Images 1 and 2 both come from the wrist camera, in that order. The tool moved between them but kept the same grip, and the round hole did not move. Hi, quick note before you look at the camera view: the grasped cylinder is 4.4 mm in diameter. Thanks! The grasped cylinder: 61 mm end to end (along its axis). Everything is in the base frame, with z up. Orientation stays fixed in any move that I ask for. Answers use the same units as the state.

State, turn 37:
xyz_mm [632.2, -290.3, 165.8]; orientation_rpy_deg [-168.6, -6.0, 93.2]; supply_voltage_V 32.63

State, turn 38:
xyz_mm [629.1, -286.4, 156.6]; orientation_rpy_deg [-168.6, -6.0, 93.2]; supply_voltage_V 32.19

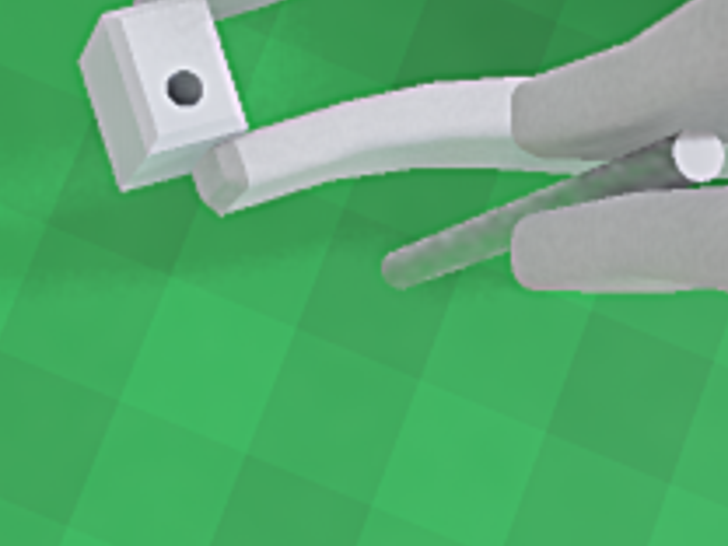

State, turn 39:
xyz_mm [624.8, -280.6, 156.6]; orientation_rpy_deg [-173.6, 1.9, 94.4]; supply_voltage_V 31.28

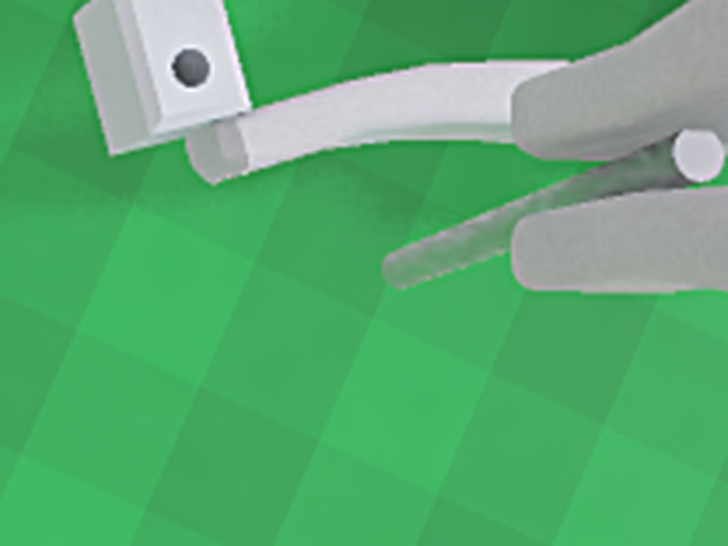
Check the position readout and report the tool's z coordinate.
156.6 mm

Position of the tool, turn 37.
[632.2, -290.3, 165.8]

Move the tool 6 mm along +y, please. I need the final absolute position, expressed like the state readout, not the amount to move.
[624.8, -274.6, 156.6]
